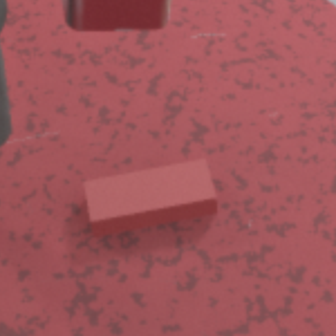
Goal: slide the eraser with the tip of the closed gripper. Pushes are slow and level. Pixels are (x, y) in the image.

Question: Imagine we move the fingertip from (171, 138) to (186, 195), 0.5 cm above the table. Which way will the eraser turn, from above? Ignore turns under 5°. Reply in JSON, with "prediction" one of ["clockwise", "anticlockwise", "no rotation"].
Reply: {"prediction": "clockwise"}

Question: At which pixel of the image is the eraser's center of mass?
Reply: (150, 197)

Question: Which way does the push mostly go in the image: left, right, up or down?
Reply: down
